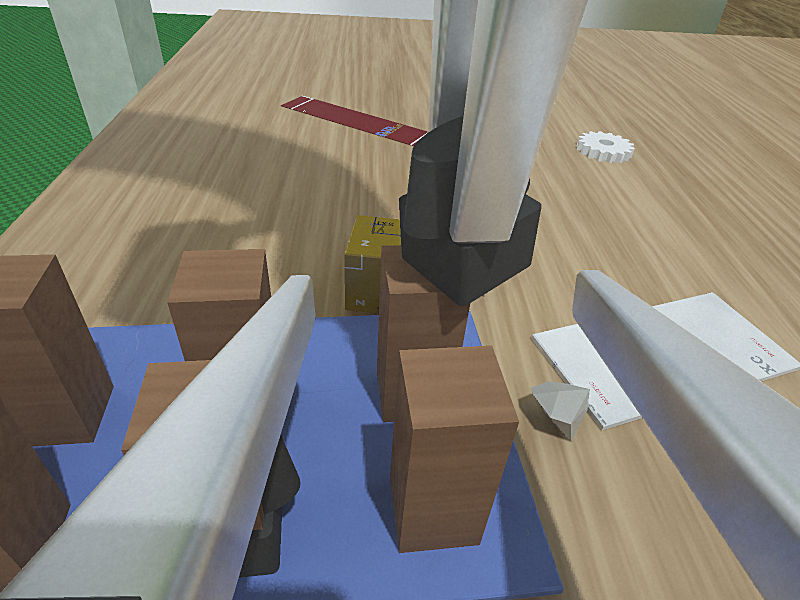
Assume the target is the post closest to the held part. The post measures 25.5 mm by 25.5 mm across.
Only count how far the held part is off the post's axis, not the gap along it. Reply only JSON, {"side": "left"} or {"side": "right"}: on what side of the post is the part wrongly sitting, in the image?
{"side": "right"}
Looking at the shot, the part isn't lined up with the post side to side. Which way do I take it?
Left
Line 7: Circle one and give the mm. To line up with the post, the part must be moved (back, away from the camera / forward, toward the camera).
Forward, toward the camera, 3 mm
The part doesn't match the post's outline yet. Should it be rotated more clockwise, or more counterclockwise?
It should be rotated more clockwise.
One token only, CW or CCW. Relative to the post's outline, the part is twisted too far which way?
CCW
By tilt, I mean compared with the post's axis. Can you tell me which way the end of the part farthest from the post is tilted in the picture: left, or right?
Left
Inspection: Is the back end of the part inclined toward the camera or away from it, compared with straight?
The back end is inclined 6.7° toward the camera.
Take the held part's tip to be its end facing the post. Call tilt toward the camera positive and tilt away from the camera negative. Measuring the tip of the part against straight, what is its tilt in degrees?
-6.7°
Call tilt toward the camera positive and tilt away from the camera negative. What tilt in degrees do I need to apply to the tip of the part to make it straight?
+6.7°
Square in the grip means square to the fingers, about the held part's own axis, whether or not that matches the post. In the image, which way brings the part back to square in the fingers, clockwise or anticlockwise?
clockwise
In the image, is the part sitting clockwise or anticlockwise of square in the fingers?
anticlockwise
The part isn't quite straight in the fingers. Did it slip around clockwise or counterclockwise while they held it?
It slipped around counterclockwise, 29.9 degrees.
